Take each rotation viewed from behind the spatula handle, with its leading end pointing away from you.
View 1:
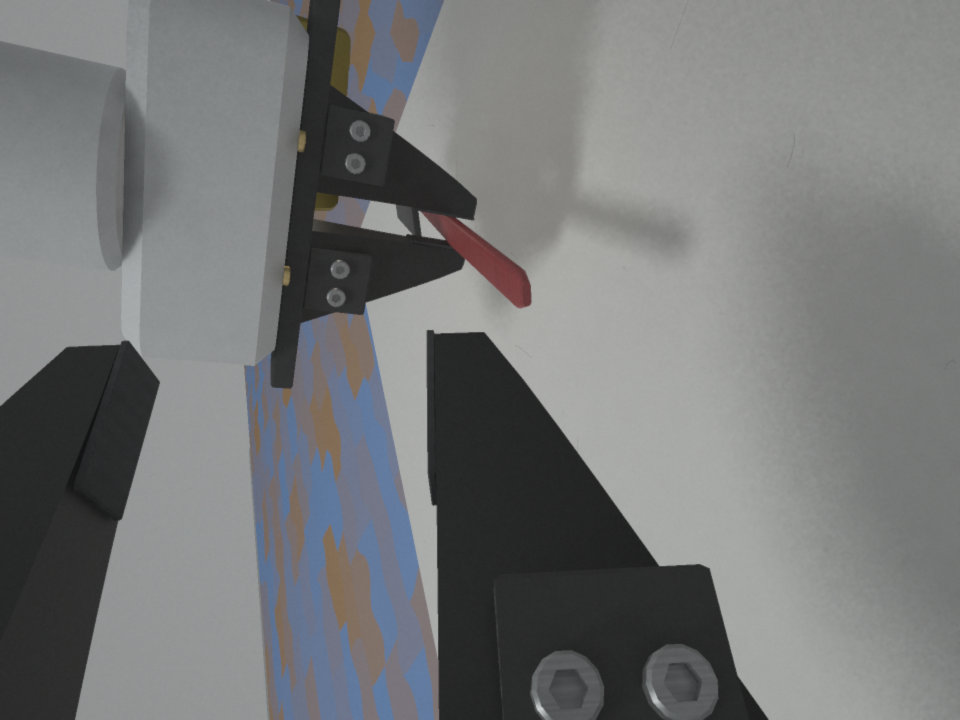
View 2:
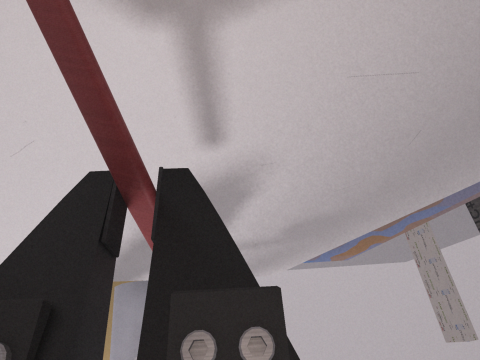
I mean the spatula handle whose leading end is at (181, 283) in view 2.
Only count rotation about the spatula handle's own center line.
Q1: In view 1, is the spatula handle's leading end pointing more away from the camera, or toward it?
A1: Toward
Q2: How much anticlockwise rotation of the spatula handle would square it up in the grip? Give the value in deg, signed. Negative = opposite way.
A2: +18
